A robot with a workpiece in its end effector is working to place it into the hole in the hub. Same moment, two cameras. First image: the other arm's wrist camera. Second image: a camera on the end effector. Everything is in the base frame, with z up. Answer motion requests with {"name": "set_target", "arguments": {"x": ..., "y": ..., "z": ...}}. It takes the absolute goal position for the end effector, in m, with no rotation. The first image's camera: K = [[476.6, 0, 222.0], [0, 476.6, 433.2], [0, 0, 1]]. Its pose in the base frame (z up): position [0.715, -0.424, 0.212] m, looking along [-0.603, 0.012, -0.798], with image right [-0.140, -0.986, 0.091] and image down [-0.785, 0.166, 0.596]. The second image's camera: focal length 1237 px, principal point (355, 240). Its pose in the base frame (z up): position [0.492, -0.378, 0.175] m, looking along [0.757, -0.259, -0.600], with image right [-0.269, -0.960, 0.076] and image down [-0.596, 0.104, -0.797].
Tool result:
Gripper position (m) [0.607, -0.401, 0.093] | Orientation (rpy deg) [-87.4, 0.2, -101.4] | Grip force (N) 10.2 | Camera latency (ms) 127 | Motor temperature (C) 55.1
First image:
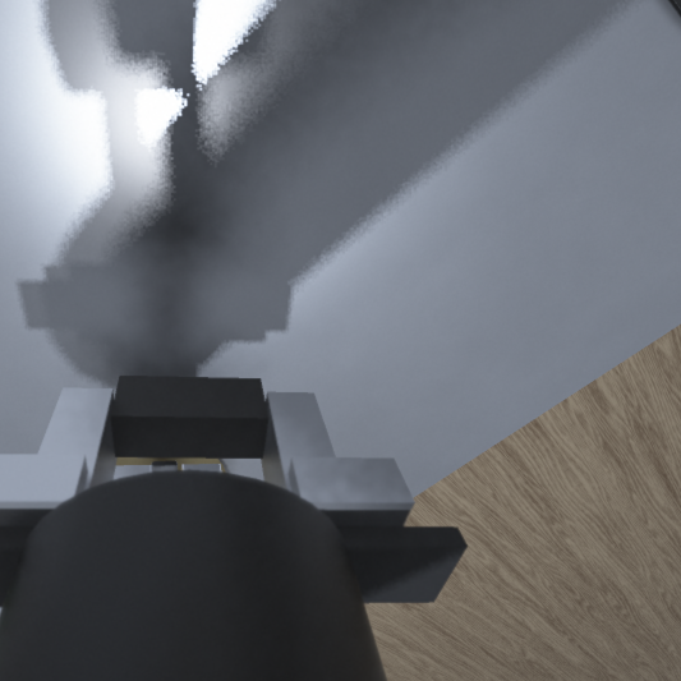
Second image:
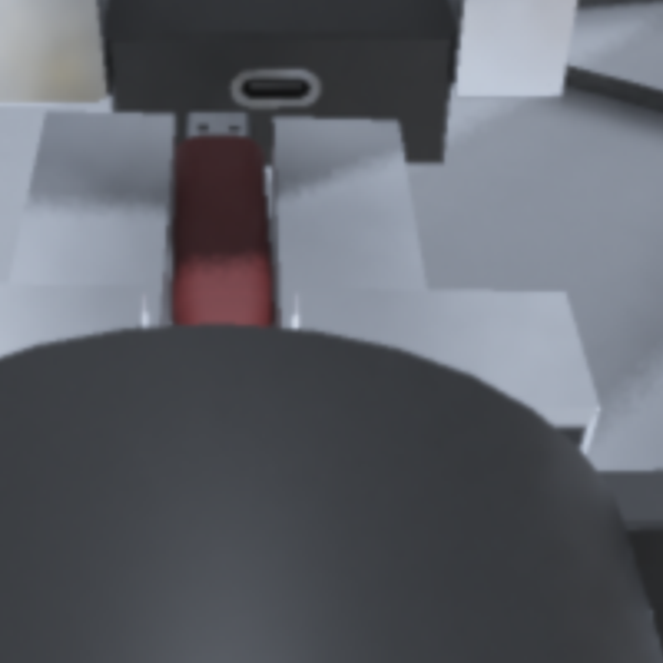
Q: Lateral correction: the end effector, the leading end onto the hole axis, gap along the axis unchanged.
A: {"name": "set_target", "arguments": {"x": 0.606, "y": -0.408, "z": 0.093}}
